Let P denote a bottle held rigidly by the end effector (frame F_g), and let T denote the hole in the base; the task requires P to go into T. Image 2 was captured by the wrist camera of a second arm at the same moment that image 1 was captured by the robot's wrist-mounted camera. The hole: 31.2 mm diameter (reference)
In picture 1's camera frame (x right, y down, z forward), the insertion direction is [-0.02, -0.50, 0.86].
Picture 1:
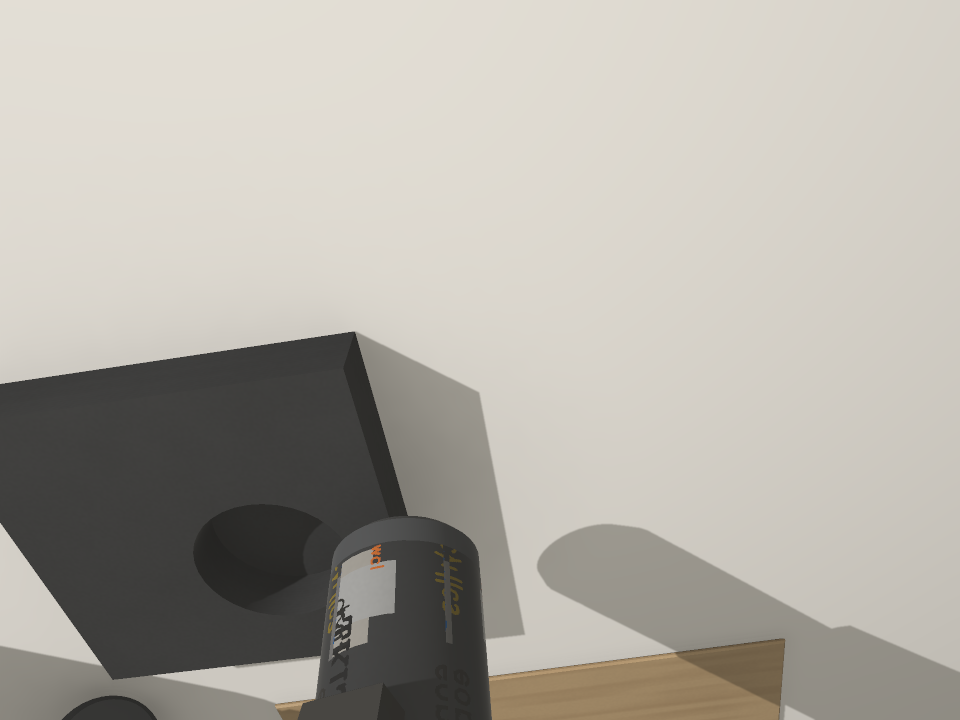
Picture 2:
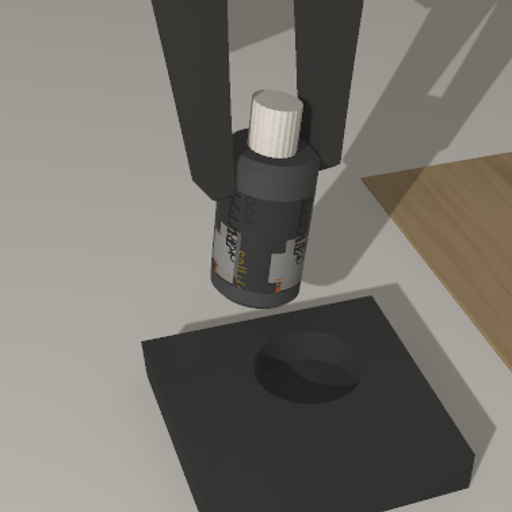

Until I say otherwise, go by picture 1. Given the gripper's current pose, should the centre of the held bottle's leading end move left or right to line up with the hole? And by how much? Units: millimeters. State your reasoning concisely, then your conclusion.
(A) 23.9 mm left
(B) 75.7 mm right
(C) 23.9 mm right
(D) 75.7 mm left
Leading end at [406, 553], hole at [273, 563]
Gap along the axis ≈ 8.1 mm
Pushed straight in, it lands at [410, 521]
Its miss has a component of 124.0 px right
Scale that way ≈ 5.19 px/mm
Offset = 124.0 / 5.19 = 23.9 mm
Final answer: A
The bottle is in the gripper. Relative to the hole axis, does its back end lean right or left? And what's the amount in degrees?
Right, 5 degrees
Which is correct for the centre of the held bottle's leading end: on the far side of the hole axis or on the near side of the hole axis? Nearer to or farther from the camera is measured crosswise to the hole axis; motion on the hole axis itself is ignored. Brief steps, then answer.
Picture 1: leading end at [406, 553], hole at [273, 563]
Picture 2: leading end at [254, 287], hole at [308, 366]
Let g be the gap along the axis, d the offset away from picture 1's camera, and s the offset to the right in picture 1
s ≈ 23.9 mm
In picture 1 it looks -7.0 mm out along the axis: 0.76 g + 0.65 d - 0.07 s = -7.0
In picture 2 it looks -15.7 mm across the axis (right is positive): 1.0 d + 0.08 s = -15.7
Solving: g = 8.1 mm, d = -17.6 mm
Final answer: Near side
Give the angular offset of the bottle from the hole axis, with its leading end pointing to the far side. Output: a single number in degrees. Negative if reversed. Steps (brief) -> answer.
If it were straight, the bottle would be seen about 47° from end-on
It's seen about 56° from end-on
Its back end leans 56 - 47 = 9° to the far side, so its leading end points to the near side
Final answer: -9
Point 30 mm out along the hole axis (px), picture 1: [225, 708]
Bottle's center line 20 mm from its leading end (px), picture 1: [404, 663]
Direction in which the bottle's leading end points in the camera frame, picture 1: [-0.07, -0.63, 0.77]
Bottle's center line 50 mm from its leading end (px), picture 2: [275, 118]
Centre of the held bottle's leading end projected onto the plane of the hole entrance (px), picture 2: [256, 310]
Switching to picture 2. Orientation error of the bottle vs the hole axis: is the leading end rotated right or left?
Left
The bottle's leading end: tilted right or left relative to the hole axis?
Left
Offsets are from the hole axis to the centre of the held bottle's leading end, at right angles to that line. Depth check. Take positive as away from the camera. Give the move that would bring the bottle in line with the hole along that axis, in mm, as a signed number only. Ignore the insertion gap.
-25.7
